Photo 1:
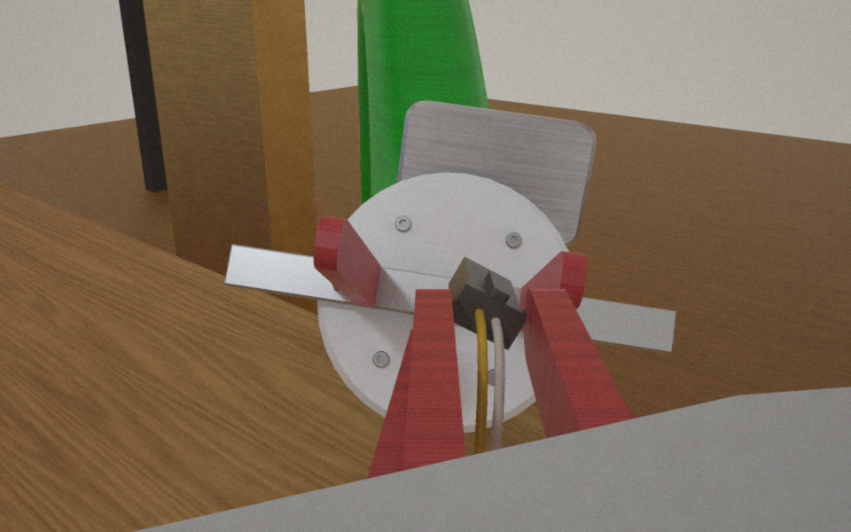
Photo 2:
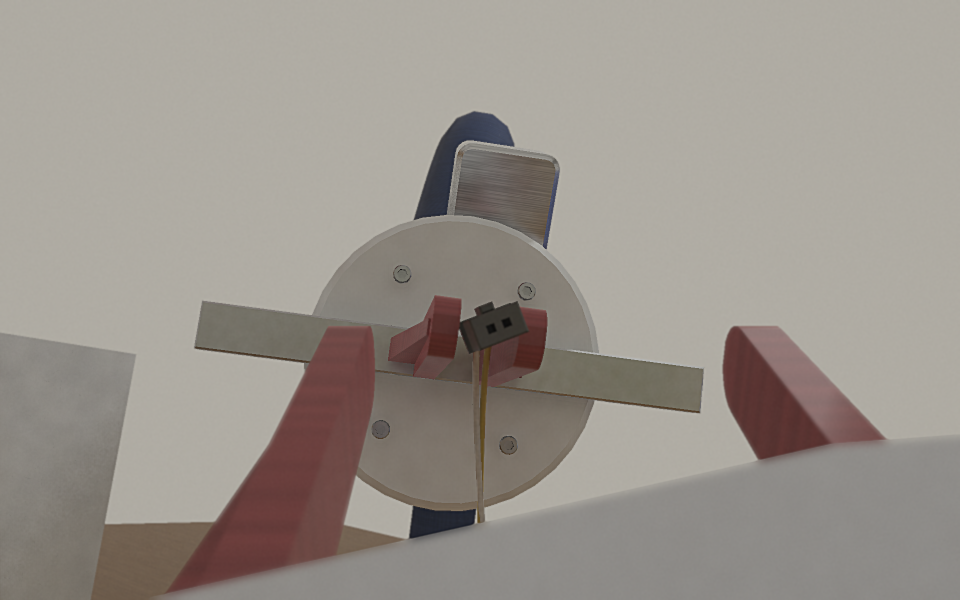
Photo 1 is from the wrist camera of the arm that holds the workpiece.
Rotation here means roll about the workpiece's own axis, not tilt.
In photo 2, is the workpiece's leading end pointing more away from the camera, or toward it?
toward
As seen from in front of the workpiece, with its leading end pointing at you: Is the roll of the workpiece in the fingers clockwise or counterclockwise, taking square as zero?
counterclockwise
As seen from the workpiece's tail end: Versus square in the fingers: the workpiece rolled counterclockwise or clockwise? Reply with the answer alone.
clockwise
